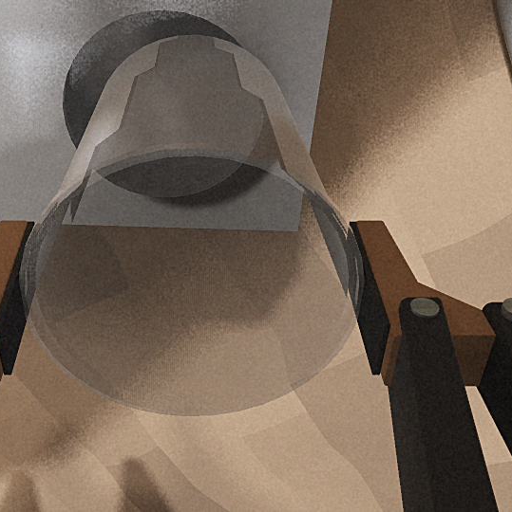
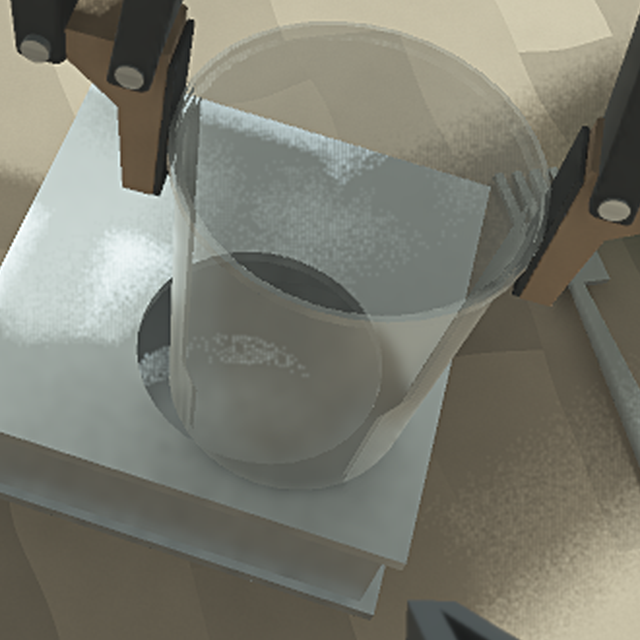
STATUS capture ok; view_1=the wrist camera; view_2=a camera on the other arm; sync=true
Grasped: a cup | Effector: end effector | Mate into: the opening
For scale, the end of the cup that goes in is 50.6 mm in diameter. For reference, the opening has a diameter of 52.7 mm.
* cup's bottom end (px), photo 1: (191, 128)
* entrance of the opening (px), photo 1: (163, 111)
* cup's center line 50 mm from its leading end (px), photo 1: (191, 235)
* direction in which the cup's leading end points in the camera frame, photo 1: [0.00, -0.59, 0.81]
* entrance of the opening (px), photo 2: (260, 352)
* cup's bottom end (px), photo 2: (289, 380)
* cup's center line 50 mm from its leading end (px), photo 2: (335, 238)
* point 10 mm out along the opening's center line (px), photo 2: (267, 326)
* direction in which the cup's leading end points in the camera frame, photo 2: [-0.11, 0.55, 0.83]
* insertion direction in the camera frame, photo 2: [-0.11, 0.55, 0.83]
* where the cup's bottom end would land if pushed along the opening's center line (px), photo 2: (289, 380)
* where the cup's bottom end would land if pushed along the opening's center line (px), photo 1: (191, 128)
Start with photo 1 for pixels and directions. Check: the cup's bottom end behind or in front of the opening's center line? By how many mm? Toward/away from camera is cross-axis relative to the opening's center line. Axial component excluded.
behind, 4.5 mm
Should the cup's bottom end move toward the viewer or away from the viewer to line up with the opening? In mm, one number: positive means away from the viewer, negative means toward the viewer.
-4.5
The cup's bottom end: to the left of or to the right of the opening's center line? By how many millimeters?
right, 7.6 mm
